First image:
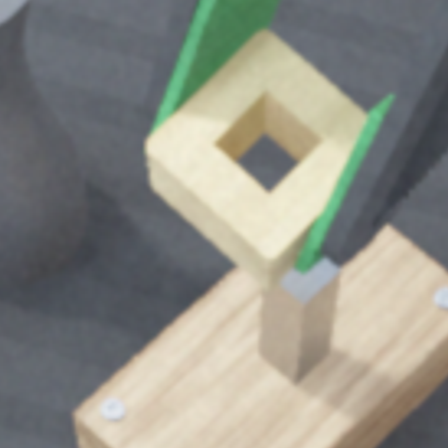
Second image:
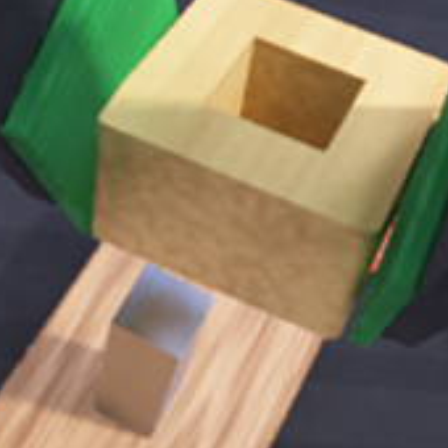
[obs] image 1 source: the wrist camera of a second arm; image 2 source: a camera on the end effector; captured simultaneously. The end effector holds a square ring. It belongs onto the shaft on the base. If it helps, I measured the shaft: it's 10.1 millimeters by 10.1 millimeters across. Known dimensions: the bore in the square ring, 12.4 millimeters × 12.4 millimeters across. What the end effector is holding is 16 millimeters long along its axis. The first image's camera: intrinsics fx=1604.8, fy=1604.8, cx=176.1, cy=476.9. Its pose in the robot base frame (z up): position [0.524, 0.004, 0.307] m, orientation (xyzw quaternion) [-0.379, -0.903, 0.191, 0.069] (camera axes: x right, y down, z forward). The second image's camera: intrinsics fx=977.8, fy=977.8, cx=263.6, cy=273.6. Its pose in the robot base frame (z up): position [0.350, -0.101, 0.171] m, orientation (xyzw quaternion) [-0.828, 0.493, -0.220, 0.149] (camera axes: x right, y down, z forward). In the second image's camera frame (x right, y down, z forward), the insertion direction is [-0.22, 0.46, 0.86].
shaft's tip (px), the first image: (302, 269)
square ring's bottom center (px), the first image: (266, 181)
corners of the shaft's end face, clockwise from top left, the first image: (262, 270), (300, 235), (342, 269), (303, 304)
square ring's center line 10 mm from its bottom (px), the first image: (267, 157)
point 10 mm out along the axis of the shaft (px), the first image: (305, 239)
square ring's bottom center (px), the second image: (261, 204)
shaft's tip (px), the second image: (163, 309)
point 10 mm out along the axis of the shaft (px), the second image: (174, 274)
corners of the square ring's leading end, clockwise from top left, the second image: (201, 89), (414, 176), (335, 345), (87, 236)
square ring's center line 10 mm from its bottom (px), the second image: (277, 136)
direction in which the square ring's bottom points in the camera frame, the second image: [-0.16, 0.64, 0.75]
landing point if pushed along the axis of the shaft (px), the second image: (219, 308)
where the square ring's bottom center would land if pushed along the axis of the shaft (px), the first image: (261, 263)
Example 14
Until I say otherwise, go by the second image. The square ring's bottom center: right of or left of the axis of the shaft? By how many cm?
0.67 cm right
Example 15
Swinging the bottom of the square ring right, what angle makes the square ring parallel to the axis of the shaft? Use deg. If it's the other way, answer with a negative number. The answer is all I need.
-6
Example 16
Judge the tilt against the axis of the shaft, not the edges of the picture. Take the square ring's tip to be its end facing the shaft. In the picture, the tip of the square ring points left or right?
right
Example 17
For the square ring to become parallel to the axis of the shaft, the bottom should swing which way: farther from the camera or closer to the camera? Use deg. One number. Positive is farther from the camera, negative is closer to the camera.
+10
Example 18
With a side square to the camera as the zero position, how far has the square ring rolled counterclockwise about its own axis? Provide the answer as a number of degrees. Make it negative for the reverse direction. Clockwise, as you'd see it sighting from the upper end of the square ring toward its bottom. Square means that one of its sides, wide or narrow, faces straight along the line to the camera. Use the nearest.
-13
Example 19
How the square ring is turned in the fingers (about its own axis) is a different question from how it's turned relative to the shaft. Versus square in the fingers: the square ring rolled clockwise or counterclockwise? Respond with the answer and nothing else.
clockwise
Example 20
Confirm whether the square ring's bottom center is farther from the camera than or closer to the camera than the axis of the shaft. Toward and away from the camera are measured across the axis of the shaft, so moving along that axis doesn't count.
farther
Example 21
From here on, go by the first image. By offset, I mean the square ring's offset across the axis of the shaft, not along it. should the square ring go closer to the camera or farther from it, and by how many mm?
closer to the camera, 0.8 mm
